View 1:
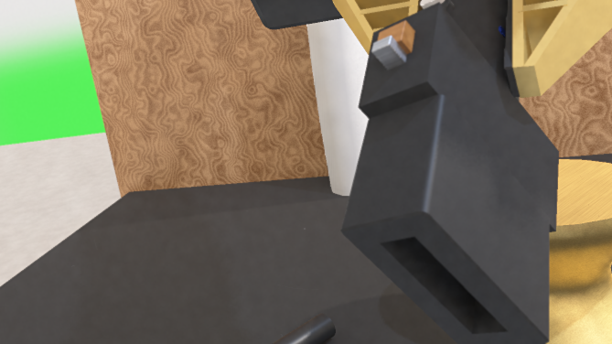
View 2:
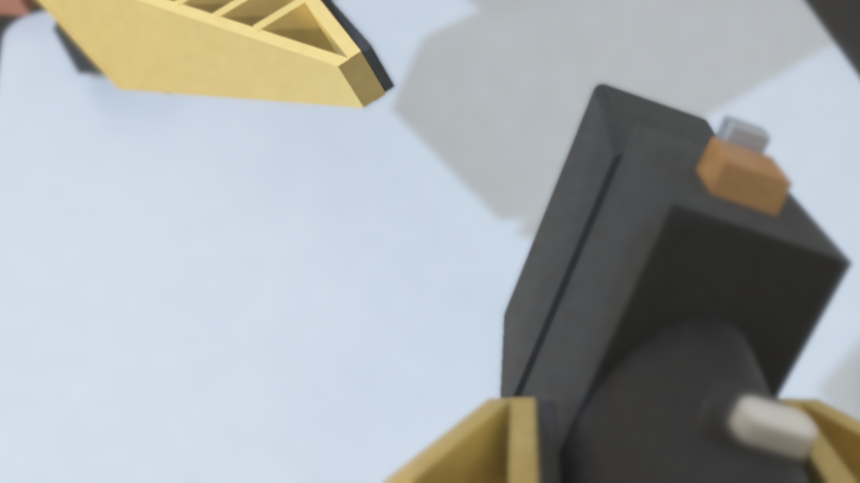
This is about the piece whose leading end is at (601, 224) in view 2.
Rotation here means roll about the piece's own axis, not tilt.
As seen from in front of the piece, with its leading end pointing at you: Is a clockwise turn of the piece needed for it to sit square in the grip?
yes
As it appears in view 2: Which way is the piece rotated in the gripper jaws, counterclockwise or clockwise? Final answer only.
clockwise
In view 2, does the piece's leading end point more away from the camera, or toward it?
away
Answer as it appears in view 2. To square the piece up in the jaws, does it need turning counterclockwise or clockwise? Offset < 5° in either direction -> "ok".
counterclockwise
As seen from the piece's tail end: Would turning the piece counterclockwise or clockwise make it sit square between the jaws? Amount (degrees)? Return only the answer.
19° counterclockwise
